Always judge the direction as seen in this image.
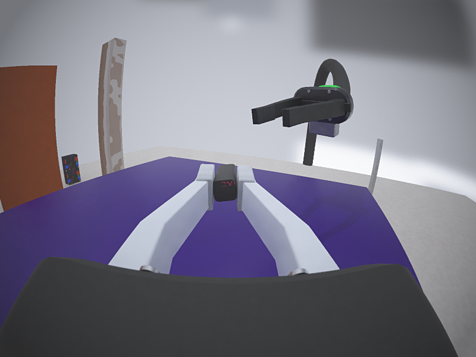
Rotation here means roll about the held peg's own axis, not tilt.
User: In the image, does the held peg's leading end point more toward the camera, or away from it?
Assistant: Away
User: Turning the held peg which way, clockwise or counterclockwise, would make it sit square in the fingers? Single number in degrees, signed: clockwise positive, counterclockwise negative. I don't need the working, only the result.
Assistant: 9
